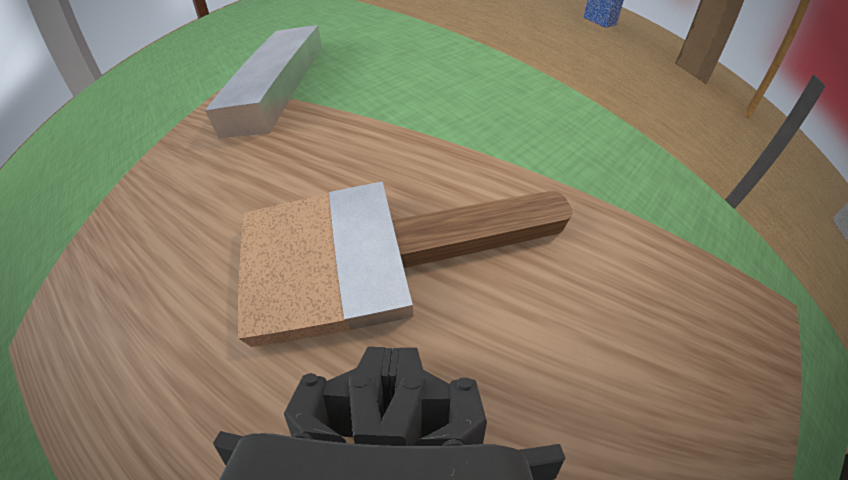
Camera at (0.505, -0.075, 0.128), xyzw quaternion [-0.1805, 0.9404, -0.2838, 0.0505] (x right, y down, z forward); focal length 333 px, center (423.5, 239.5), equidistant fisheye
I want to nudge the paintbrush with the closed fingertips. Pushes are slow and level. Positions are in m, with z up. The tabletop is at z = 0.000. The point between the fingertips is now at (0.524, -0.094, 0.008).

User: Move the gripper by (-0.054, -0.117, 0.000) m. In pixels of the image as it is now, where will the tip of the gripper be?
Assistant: (578, 187)

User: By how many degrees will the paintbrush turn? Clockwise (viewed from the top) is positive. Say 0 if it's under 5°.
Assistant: -9

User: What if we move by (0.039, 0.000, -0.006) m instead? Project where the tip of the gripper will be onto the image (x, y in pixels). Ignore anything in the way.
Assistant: (307, 331)

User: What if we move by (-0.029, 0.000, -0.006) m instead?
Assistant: (467, 398)
